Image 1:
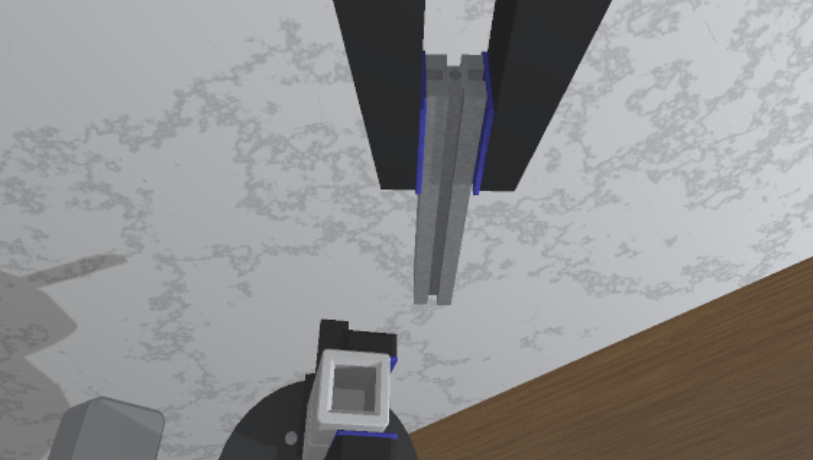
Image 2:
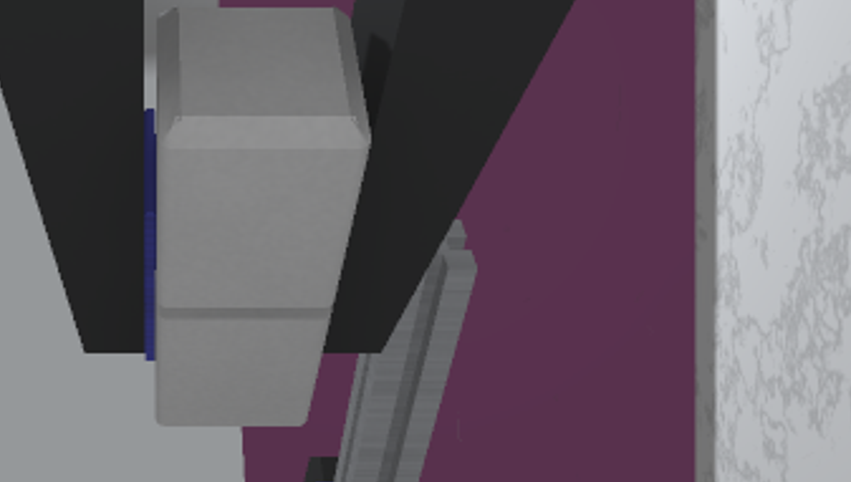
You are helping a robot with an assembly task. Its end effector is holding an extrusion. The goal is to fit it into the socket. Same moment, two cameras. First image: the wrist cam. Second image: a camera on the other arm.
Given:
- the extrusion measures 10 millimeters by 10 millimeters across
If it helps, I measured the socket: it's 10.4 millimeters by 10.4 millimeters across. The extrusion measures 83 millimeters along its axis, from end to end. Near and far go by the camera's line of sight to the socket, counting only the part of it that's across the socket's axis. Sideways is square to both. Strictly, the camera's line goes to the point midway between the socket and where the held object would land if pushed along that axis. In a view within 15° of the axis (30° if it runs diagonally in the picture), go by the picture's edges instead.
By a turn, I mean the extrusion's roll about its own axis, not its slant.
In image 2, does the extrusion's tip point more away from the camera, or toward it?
Toward
